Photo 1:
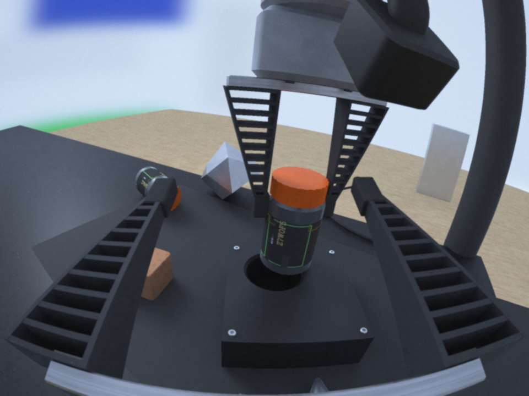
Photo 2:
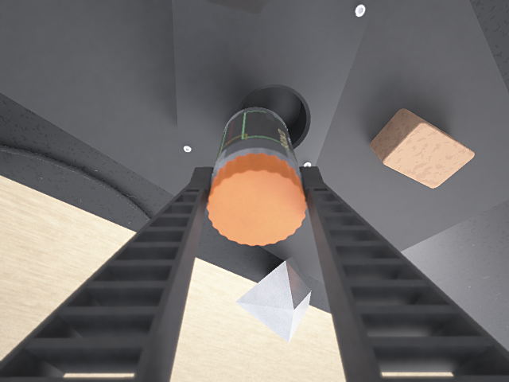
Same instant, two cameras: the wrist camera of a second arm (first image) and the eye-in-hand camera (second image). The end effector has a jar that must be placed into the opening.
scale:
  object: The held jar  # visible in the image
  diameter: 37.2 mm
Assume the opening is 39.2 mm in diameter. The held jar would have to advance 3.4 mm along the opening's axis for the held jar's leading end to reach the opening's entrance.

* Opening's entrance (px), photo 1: (274, 270)
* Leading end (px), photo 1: (285, 259)
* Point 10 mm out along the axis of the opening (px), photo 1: (276, 259)
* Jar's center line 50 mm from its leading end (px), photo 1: (296, 198)
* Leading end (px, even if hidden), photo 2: (255, 138)
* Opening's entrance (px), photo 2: (272, 123)
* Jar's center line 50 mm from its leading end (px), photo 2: (256, 188)
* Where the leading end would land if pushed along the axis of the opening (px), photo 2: (255, 135)
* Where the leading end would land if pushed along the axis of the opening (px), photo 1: (284, 263)
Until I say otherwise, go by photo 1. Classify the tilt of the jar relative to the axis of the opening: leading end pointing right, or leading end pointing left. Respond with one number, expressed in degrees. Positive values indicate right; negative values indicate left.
-1
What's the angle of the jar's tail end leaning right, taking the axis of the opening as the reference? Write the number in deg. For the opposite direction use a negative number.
1
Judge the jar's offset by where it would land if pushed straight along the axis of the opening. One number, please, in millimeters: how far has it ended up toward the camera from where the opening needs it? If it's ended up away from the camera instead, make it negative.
-10.4 mm
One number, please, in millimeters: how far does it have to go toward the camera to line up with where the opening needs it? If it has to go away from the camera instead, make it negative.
+10.4 mm
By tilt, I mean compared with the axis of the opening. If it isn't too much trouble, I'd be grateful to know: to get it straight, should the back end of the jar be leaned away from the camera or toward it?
Away
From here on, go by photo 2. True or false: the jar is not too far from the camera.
False
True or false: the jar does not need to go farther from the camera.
True
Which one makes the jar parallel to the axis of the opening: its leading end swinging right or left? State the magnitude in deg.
0 degrees
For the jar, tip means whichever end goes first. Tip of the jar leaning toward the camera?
No
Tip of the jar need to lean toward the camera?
Yes
